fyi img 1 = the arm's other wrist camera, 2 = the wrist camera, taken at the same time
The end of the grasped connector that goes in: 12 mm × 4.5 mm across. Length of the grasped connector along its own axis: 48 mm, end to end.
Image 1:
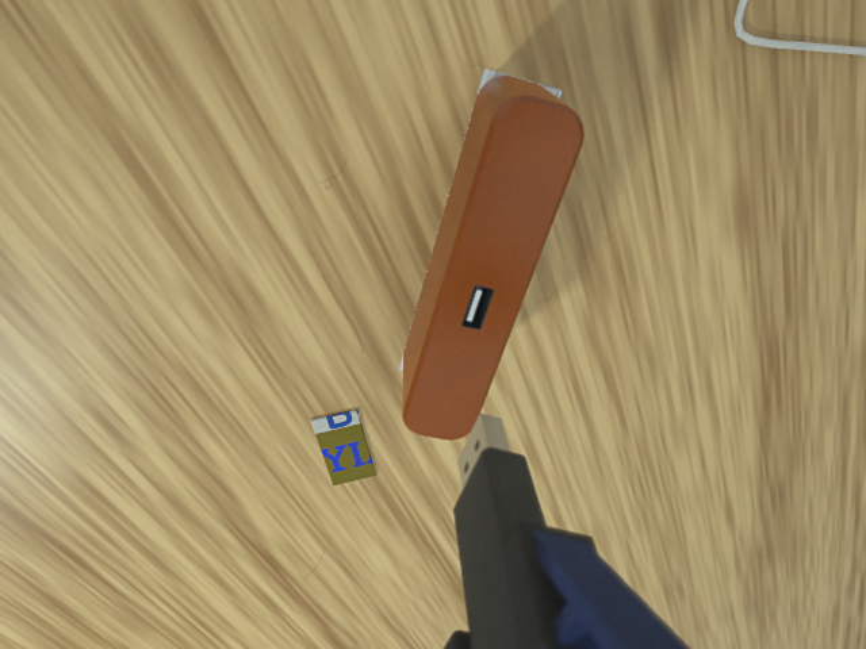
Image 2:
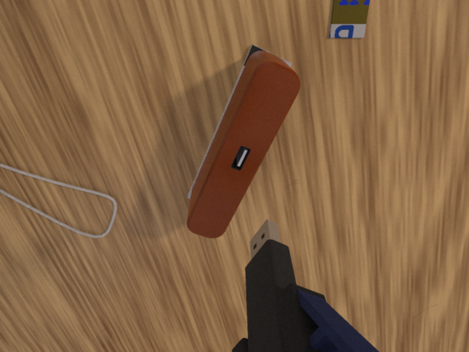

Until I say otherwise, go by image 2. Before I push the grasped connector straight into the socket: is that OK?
Not yet. Tilt the grasped connector's tail end 2.3° right, pivoting on its leading end. Twist it 4.8° counterclockwise, as seen from its tail end. Shift the grasped connector 4.7 mm left and 3.0 mm towards the camera. Then push it straight in.
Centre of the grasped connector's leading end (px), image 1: (479, 439)
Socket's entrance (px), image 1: (477, 308)
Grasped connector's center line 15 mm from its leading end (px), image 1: (491, 496)
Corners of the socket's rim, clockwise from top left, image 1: (475, 285), (493, 289), (479, 329), (462, 325)
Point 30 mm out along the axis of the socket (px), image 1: (490, 369)
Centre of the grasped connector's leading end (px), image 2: (263, 232)
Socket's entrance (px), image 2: (240, 158)
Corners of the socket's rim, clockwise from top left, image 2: (241, 146), (250, 149), (240, 170), (231, 166)
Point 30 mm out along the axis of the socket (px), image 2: (244, 189)
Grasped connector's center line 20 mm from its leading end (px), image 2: (268, 277)
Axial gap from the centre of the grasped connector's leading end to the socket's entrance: 55.6 mm
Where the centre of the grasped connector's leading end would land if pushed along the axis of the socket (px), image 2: (250, 162)
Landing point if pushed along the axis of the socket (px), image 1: (458, 303)

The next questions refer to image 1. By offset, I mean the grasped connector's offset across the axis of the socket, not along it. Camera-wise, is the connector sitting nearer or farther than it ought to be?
nearer
